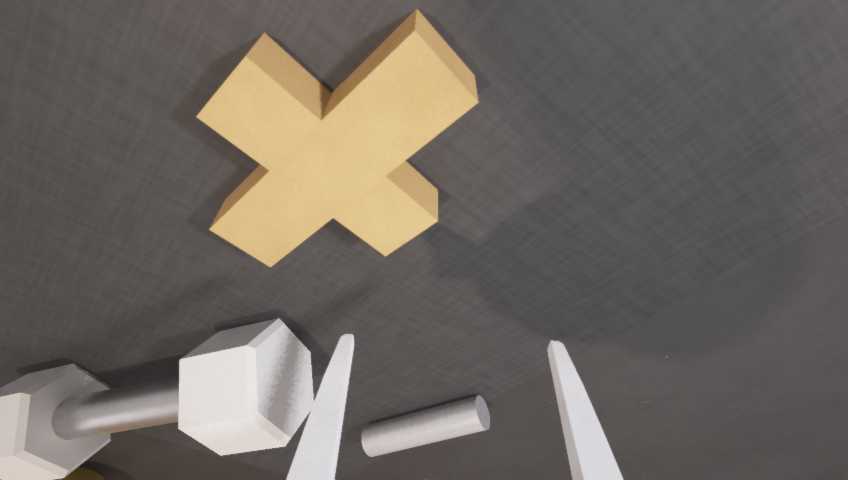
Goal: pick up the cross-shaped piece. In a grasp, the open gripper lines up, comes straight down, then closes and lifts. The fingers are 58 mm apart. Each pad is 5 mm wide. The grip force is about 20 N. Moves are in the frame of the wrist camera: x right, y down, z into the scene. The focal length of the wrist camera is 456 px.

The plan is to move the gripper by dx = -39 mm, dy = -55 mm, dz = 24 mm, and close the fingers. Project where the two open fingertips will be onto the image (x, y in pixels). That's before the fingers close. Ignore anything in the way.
(253, 165) and (419, 171)

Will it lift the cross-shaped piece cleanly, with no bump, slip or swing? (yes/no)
yes
